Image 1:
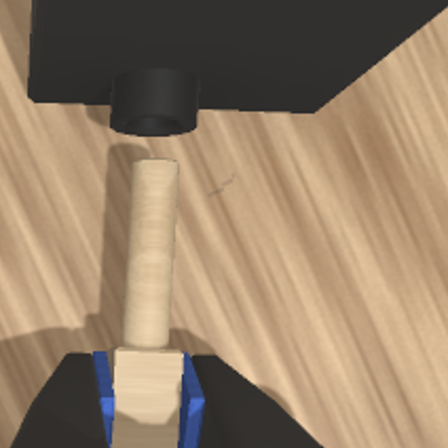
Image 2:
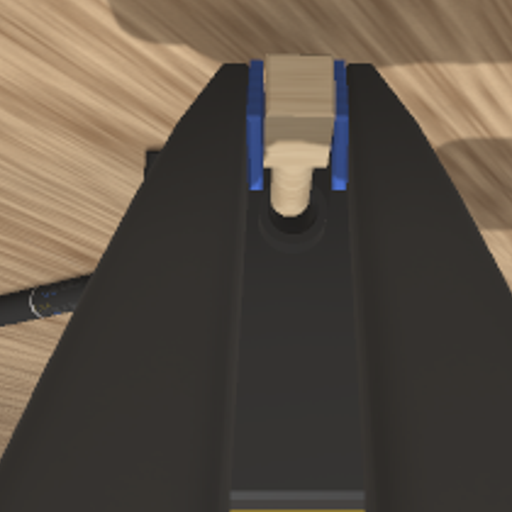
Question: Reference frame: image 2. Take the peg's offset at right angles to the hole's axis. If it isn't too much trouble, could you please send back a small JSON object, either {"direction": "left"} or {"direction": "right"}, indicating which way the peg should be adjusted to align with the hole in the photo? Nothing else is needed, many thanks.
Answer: {"direction": "right"}
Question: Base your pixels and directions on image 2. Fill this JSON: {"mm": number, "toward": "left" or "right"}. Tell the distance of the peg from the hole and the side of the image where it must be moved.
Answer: {"mm": 1, "toward": "right"}
